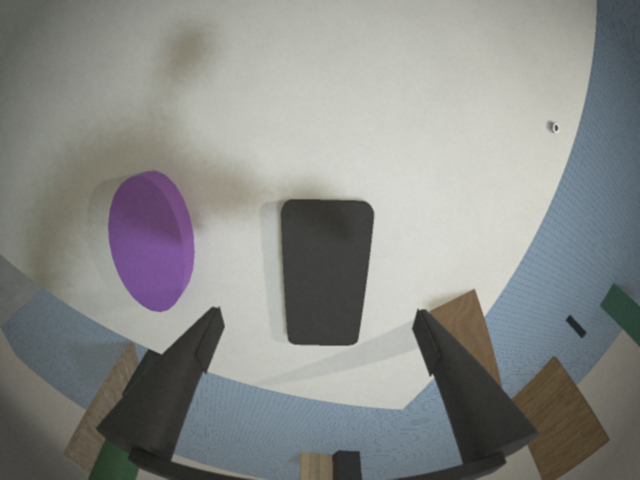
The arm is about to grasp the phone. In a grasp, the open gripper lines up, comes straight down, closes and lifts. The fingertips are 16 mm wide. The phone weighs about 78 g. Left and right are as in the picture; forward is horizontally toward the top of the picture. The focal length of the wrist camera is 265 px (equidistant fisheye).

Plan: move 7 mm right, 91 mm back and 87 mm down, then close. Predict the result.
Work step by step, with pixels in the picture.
Open fingertips: [272, 329] and [379, 330]
Their height above the table: 3 mm
Way in: clear.
The fingers overlap it by 6 mm from their tips.
Width at the pads: 72 mm
Once gripped, the pads press on it head-on.
Weight: about 78 g
Center of mass: [325, 283], 59 mm horizontally from the middle of where it's gripped
The pads can hold that.
Answer: It's held firmly, and lifts cleanly.

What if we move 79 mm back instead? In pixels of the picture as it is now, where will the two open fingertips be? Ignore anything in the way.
[246, 392] and [391, 393]

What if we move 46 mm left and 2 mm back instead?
[159, 312] and [335, 324]

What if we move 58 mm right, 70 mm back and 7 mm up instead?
[323, 398] and [464, 384]

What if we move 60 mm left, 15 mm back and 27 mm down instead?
[165, 302] and [311, 312]

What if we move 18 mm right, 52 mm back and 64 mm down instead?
[276, 315] and [401, 315]

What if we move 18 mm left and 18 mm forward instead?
[187, 289] and [388, 294]

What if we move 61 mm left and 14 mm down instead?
[150, 295] and [308, 306]
